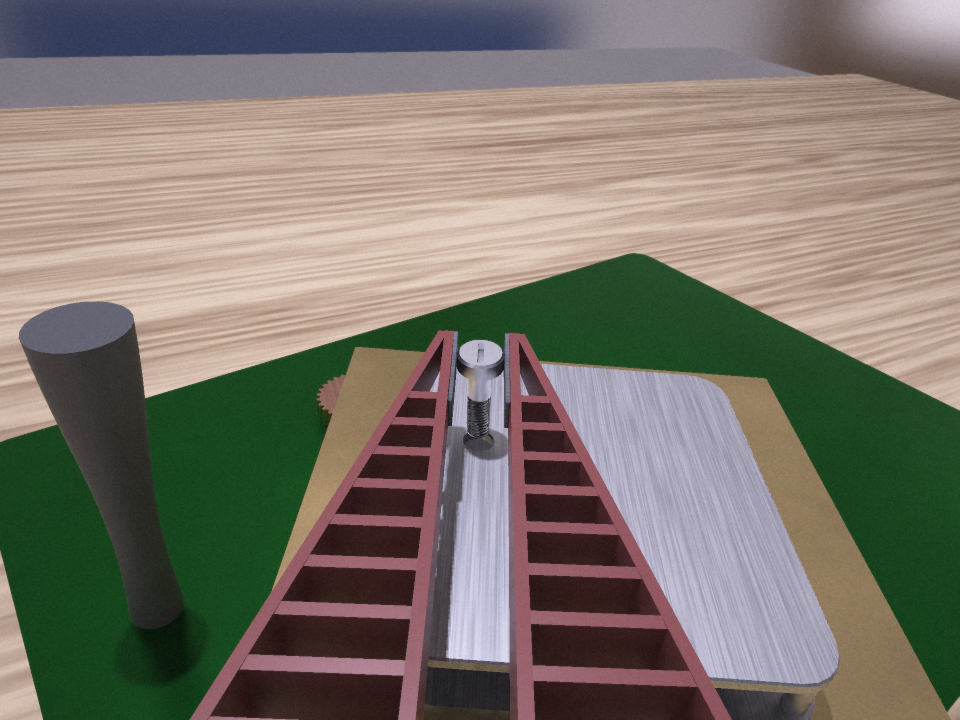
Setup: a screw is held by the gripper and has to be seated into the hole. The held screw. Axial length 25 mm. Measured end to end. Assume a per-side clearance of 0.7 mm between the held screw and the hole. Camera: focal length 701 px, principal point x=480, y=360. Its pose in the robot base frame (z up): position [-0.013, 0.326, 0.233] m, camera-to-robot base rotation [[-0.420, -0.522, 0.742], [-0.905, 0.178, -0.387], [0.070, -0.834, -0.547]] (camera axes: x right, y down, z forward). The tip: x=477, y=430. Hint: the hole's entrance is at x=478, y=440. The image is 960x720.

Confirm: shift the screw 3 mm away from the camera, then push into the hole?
Not yet. That move goes the wrong way. Swing the screw's top 2° right and 4° away from the camera, pivoting on its tip. Shift the screw 3 mm towards the camera. Then guide it straight in.

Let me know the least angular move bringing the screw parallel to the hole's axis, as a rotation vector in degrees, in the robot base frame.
[4, 3, 0]

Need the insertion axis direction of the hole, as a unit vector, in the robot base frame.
[0.00, 0.00, -1.00]

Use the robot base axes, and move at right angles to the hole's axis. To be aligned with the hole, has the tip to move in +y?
Yes

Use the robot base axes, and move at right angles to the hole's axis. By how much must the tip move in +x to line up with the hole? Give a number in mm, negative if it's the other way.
-3

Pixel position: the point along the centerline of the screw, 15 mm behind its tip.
x=479, y=386

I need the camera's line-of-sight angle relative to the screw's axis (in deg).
47

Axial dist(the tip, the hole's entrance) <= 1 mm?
Yes

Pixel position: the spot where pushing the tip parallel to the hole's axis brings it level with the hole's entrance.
x=477, y=431

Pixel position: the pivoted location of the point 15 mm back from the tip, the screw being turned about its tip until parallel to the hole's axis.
x=482, y=383
